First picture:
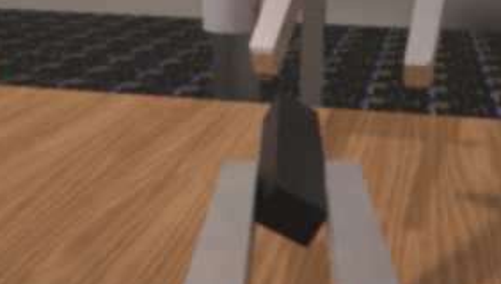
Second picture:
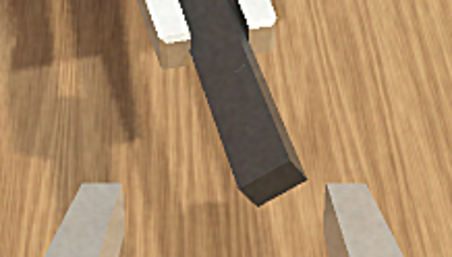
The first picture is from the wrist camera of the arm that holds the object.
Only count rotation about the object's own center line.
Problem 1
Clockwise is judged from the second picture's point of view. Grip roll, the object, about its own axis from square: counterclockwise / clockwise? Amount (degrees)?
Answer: counterclockwise, 30°
